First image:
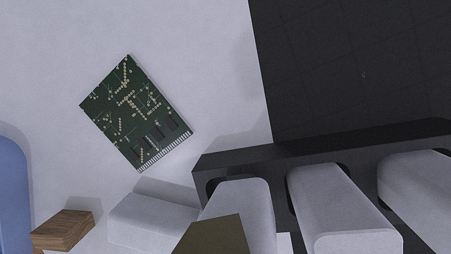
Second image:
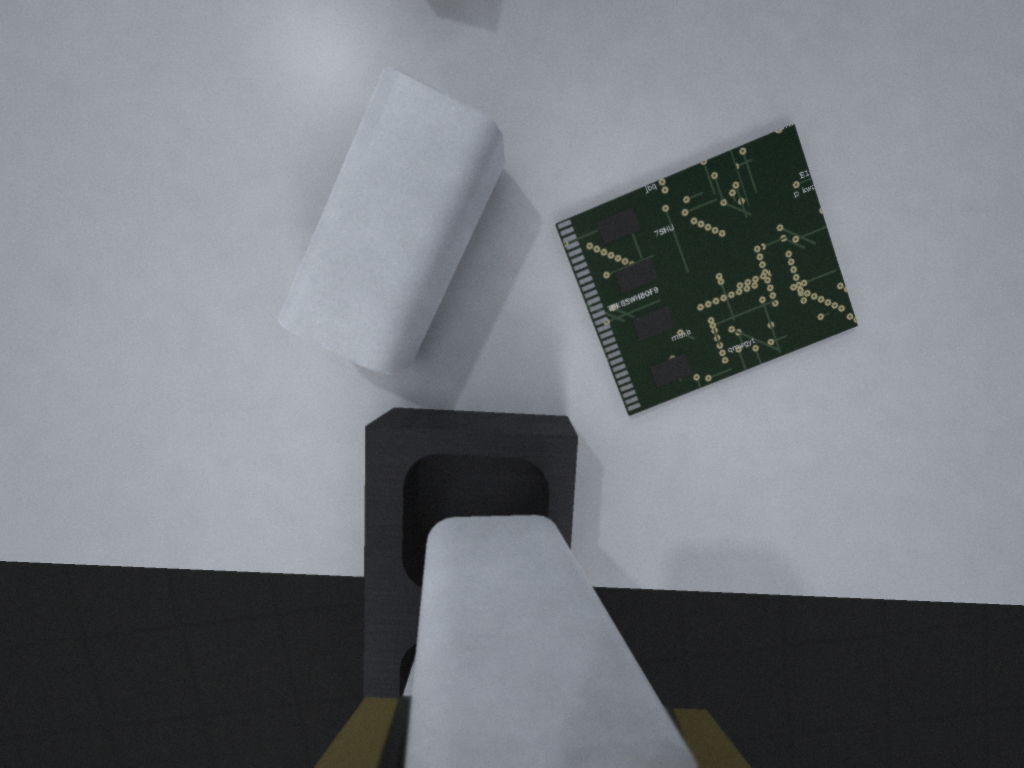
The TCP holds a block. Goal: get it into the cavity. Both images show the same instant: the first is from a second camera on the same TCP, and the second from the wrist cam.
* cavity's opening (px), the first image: (236, 200)
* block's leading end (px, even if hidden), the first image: (245, 203)
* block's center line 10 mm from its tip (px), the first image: (243, 214)
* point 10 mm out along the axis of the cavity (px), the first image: (234, 212)
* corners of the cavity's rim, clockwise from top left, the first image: (202, 179), (259, 171), (269, 221), (215, 226)
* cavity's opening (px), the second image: (474, 526)
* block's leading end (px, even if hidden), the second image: (493, 578)
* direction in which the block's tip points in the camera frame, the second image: [-0.15, -0.09, 0.98]
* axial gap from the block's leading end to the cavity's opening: 10.9 mm
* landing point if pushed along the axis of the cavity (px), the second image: (495, 554)
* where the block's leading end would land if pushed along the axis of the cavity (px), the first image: (245, 191)

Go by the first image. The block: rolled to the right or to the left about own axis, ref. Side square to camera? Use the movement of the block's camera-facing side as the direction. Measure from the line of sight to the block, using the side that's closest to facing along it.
left

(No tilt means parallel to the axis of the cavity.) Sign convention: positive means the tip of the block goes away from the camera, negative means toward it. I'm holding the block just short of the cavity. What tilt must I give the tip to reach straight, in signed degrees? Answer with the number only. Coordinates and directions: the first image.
-7.8

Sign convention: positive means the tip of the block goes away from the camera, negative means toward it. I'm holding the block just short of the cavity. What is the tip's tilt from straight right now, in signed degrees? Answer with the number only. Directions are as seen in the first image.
7.8

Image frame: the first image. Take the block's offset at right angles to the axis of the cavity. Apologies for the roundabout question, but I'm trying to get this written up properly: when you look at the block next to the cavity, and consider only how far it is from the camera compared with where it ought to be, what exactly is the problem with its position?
It's too close to the camera

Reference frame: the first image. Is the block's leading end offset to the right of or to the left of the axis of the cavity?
right

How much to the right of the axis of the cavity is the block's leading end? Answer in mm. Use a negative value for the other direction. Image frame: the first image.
+5.3

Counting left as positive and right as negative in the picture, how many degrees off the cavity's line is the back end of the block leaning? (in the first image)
4.7°

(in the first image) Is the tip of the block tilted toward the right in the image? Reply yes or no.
yes

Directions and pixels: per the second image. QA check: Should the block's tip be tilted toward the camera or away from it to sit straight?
The tip should be tilted 3.3° toward the camera.

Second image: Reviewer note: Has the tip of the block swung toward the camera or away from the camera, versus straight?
The tip has swung 3.3° away from the camera.
